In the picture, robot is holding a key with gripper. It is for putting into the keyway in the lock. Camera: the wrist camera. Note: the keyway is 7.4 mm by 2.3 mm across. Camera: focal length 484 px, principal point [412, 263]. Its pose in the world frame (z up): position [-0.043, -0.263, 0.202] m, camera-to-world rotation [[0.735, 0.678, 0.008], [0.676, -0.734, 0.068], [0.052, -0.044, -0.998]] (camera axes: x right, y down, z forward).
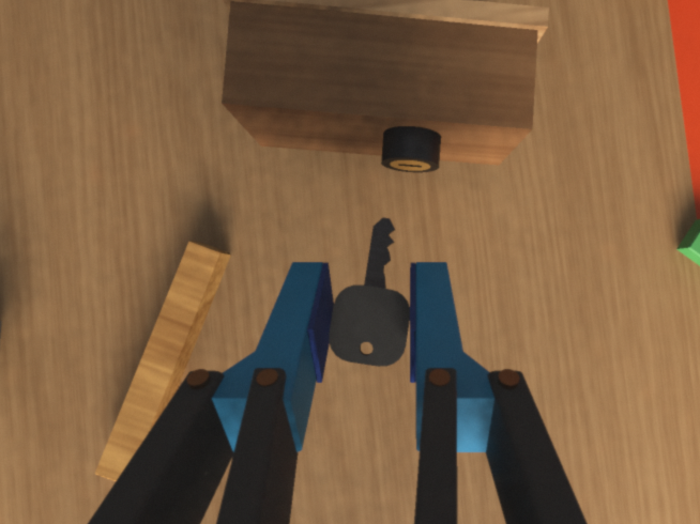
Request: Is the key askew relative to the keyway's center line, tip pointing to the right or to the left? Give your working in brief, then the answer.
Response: Tip at [386, 218]
30 mm back along its center line: [371, 316]
If it were straight, that would be at [379, 316]
The difference has a component of 8.1 px to the left
At about 3.32 px/mm, that's 8.1 / 3.32 = 2.4 mm
Its rear end leans asin(2.4 / 30) = 5° that way, so its tip points to the right
So: right

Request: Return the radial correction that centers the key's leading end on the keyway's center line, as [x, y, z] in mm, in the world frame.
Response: [5.0, 4.0, -7.4]

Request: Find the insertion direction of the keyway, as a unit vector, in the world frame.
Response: [-0.63, 0.78, 0.00]

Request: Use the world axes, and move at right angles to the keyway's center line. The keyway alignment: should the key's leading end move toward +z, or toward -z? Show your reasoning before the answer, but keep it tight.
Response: Move to the right ≈ 6.3 mm, along [0.78, 0.63, 0.01]
Move further from the camera ≈ 7.4 mm, along [0.01, 0.01, -1.00]
z: 6.3 × 0.01 + 7.4 × -1.0 = -7.3 mm
So: -z

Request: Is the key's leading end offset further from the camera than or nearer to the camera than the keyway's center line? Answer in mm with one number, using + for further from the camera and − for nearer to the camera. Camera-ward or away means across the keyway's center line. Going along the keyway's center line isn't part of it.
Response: -7.4

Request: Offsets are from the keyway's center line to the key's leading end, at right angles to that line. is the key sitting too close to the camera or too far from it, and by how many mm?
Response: too close to the camera, 7.4 mm

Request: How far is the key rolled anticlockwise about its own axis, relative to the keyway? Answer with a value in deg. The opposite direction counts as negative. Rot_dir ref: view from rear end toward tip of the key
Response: 3
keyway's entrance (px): [410, 165]
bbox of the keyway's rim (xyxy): [398, 163, 422, 167]
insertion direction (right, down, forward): [0.07, -1.00, 0.05]
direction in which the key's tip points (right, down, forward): [0.15, -0.99, 0.05]
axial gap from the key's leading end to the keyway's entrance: 18.7 mm
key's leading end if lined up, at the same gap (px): [406, 223]
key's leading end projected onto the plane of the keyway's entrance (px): [390, 157]
